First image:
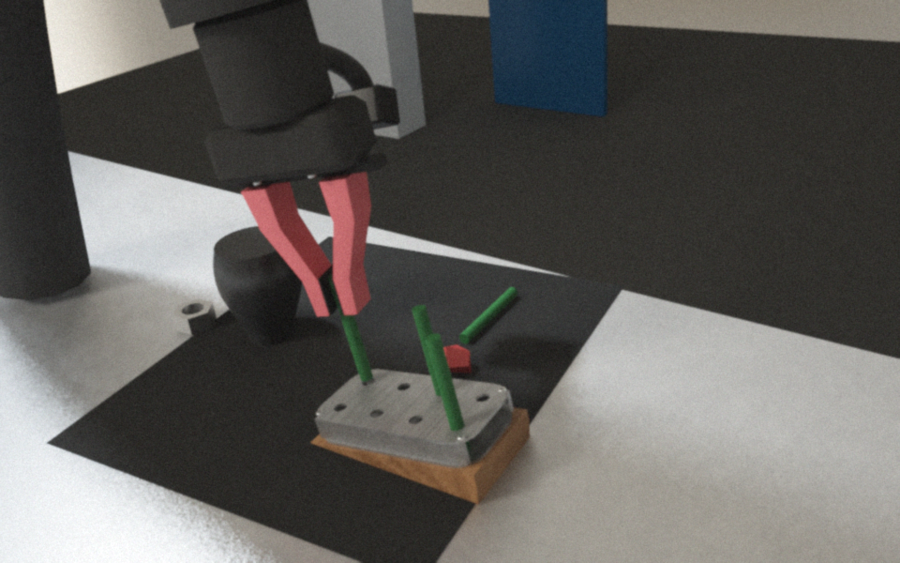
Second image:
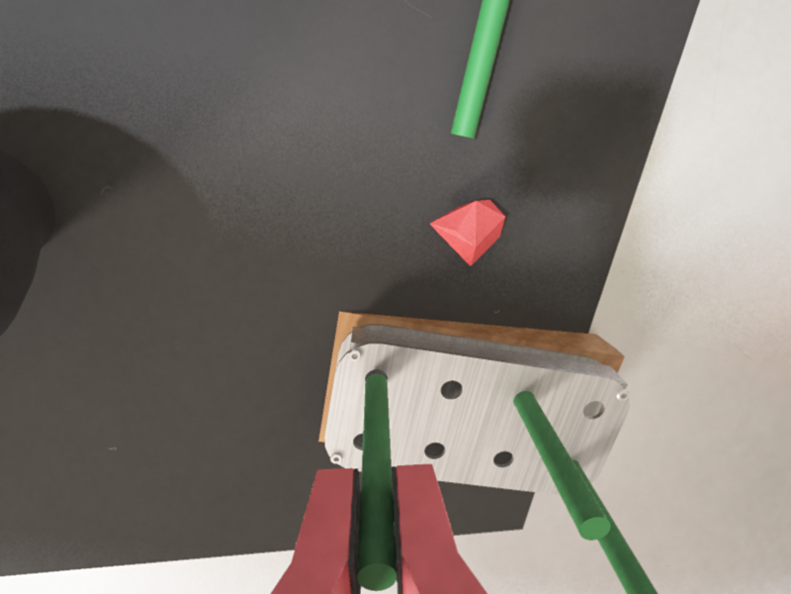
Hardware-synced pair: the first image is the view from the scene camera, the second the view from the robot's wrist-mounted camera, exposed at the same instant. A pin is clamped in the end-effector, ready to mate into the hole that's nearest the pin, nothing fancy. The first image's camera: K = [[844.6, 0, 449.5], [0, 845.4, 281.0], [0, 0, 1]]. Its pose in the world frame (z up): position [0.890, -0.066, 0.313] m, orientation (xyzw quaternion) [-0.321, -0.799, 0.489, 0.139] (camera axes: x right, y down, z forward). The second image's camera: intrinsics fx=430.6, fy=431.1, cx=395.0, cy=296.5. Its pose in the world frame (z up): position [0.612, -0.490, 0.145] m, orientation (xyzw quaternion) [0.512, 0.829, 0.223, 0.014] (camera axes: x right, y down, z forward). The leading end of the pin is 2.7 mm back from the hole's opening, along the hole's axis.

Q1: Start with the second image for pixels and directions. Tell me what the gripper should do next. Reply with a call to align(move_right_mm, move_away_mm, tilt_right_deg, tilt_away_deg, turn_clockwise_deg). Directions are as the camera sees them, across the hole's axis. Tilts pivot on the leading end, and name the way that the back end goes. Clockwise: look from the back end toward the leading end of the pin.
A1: align(0.0, 0.0, 0, 0, 0)
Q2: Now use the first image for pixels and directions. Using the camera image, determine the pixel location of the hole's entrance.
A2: (368,381)
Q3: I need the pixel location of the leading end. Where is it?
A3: (367,378)
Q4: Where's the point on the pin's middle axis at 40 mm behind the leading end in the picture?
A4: (348,319)
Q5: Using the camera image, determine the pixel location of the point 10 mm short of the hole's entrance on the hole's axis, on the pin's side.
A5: (363,367)
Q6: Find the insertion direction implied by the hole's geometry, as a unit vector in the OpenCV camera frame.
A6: [0.23, 0.89, 0.39]
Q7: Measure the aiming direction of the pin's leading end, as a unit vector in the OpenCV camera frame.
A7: [0.23, 0.89, 0.39]
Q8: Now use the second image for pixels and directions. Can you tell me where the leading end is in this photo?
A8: (376,383)
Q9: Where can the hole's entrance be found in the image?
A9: (376,379)
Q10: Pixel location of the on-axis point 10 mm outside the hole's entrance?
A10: (376,395)
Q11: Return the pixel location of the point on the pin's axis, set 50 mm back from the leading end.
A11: (376,500)
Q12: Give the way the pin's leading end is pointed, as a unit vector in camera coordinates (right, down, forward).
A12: [-0.04, -0.36, 0.93]
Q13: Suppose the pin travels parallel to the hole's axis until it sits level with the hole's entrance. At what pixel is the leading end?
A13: (376,379)
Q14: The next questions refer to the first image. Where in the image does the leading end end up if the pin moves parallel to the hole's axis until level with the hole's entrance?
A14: (368,381)
